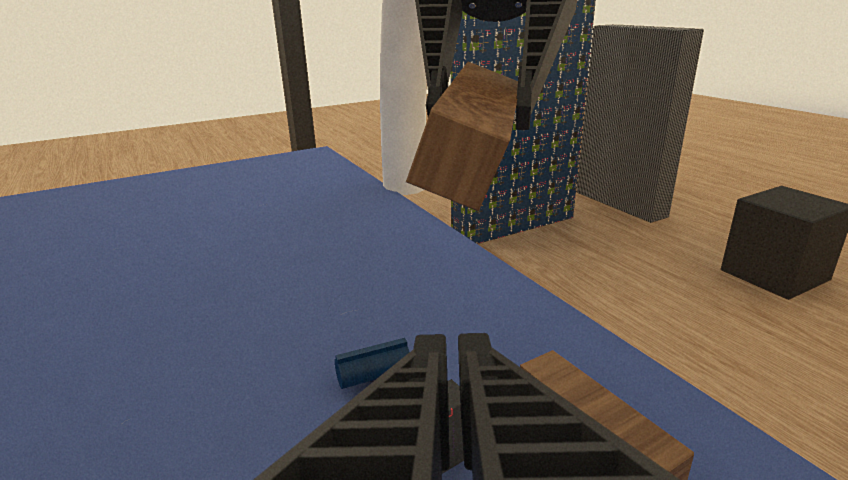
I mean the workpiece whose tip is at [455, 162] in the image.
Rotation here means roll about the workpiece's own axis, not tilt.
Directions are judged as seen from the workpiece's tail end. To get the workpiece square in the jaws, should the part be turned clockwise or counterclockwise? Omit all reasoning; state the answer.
clockwise
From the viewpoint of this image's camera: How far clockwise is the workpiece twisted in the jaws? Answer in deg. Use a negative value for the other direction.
20.8
